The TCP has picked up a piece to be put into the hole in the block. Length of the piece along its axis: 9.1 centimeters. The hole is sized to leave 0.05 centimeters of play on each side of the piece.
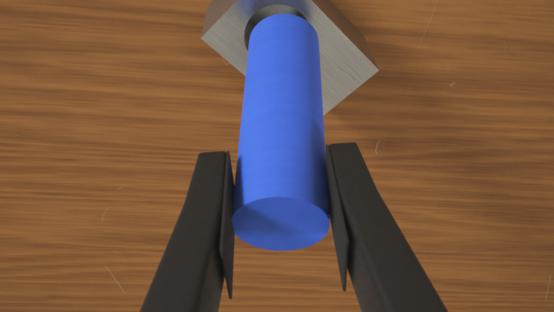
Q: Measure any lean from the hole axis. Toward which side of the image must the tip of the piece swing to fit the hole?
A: Left

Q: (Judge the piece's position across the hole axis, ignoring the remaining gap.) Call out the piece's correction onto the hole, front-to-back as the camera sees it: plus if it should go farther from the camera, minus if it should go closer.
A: +3.4 mm

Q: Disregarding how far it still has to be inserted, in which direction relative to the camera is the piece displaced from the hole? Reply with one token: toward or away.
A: toward

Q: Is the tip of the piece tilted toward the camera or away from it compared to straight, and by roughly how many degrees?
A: Toward the camera, 11°

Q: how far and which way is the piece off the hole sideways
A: 2.4 mm right

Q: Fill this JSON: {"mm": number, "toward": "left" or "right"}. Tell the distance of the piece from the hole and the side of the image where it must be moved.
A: {"mm": 2.4, "toward": "left"}
